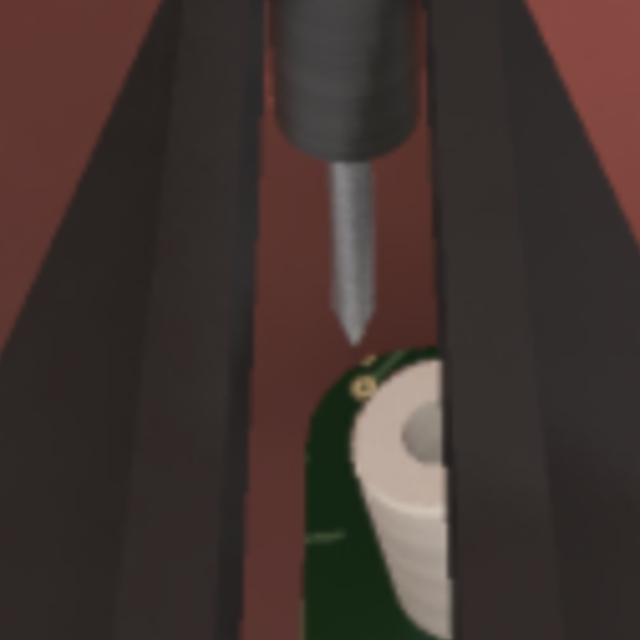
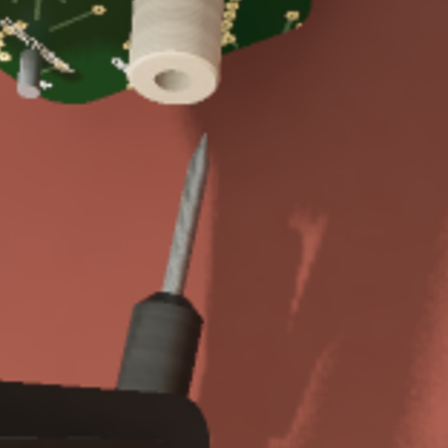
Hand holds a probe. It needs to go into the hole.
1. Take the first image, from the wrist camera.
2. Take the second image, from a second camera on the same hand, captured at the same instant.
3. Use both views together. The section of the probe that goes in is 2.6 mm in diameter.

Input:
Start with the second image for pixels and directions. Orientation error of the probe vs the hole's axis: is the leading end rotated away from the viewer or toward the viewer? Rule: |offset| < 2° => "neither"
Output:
toward
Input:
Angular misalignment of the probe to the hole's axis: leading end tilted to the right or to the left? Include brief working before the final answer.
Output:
Leading end at [205, 135]
30 mm back along its center line: [157, 366]
If it were straight, that would be at [190, 362]
The difference has a component of 32.8 px to the left
At about 8.42 px/mm, that's 32.8 / 8.42 = 3.9 mm
Its rear end leans asin(3.9 / 30) = 7° that way, so its leading end points to the right
So: right
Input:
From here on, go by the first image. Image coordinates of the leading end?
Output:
[354, 341]
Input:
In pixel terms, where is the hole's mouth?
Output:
[438, 432]
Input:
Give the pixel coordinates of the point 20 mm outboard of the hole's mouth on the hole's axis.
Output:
[384, 247]
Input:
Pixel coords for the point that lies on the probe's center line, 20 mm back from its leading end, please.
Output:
[349, 141]
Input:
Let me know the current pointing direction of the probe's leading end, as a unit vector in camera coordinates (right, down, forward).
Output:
[-0.01, 0.77, 0.64]
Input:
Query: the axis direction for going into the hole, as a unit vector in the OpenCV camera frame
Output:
[0.16, 0.75, 0.64]
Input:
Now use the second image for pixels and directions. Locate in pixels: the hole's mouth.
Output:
[173, 81]
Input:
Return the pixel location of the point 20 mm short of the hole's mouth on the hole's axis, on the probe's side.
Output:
[162, 224]
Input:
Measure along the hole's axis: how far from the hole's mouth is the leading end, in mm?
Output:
7.9 mm
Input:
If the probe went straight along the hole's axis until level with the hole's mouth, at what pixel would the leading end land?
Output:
[209, 79]
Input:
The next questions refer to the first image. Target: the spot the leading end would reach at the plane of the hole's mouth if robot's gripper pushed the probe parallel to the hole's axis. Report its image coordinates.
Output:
[376, 411]
